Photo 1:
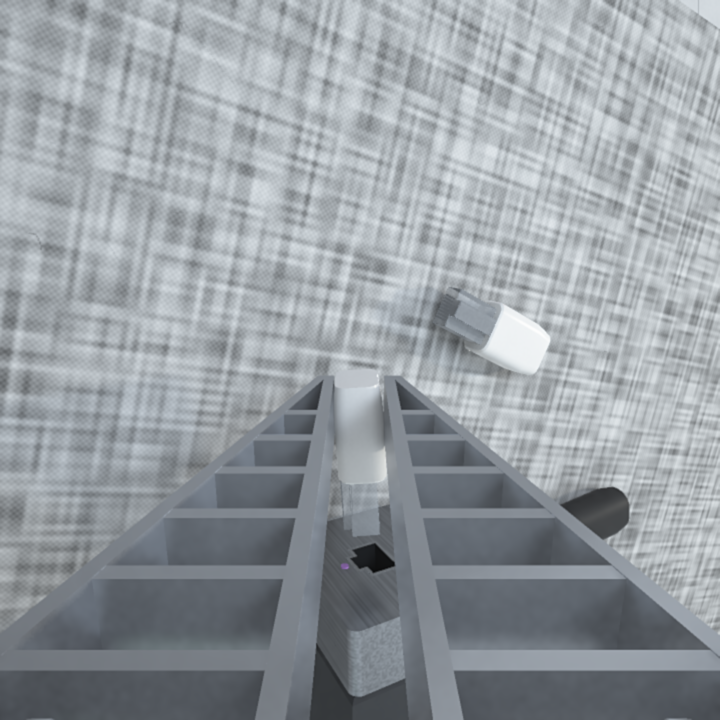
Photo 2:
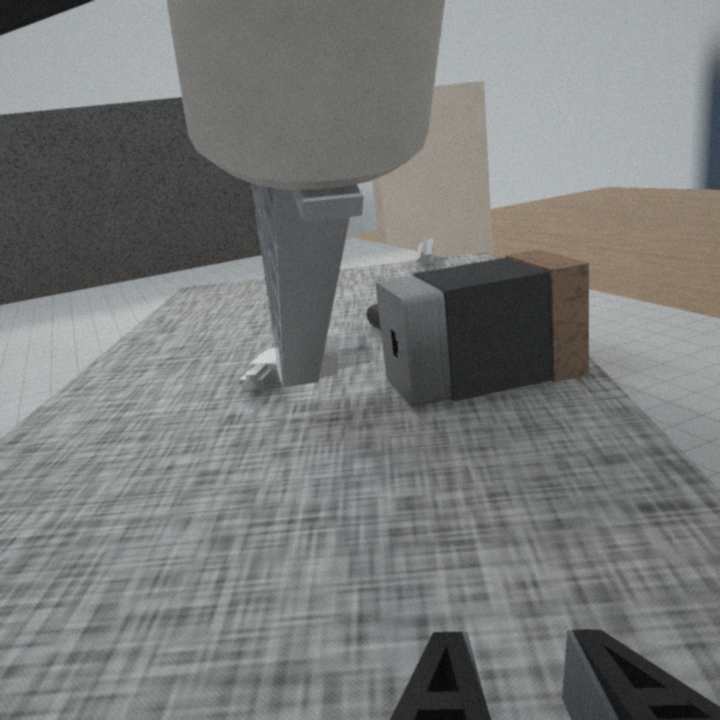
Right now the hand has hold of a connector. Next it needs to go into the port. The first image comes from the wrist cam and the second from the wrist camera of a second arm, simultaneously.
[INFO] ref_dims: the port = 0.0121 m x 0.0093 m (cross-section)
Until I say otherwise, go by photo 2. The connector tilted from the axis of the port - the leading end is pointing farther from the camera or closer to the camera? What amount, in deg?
3 degrees farther
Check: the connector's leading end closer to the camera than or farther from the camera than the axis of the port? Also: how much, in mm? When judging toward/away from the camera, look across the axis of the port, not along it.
3.5 mm closer
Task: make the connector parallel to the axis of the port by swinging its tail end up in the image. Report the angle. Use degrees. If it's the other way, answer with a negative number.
1
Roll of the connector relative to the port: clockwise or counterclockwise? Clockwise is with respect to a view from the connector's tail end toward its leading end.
clockwise
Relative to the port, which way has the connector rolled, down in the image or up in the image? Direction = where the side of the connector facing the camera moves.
down
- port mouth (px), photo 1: (374, 557)
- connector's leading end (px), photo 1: (365, 523)
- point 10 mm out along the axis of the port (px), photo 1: (373, 523)
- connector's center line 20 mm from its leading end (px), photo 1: (361, 450)
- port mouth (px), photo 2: (394, 343)
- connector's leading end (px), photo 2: (369, 347)
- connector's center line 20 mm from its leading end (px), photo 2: (322, 356)
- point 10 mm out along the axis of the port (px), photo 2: (371, 348)
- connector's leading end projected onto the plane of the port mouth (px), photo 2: (396, 341)
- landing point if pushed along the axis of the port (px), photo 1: (366, 564)
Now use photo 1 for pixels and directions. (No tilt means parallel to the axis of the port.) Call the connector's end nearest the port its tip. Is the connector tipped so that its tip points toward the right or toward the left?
Its tip points toward the right.
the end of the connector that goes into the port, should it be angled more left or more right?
left
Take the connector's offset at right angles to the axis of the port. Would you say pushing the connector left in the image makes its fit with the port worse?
Yes
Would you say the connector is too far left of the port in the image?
Yes
